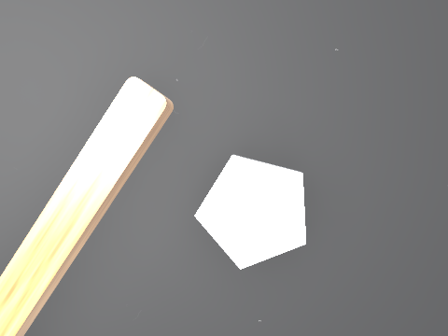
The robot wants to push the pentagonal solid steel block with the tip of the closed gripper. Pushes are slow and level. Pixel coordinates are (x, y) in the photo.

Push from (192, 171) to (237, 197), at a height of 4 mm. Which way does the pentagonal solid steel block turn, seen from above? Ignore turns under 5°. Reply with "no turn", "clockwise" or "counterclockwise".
no turn
